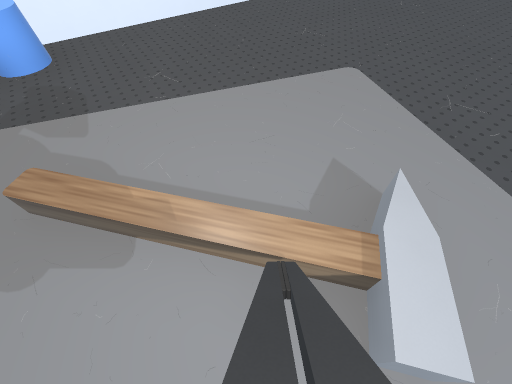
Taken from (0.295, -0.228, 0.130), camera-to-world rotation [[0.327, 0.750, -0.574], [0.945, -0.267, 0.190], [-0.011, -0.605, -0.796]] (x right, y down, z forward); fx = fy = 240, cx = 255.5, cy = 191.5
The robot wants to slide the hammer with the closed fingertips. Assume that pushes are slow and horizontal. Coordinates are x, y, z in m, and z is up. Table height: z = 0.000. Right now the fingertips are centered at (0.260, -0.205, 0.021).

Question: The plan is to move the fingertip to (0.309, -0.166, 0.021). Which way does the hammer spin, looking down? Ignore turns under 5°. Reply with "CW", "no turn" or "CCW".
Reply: CCW

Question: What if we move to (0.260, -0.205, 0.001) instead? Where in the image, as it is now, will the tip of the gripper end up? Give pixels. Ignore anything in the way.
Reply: (277, 278)

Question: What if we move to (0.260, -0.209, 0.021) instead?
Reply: (273, 267)

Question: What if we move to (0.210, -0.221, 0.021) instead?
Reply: (220, 192)
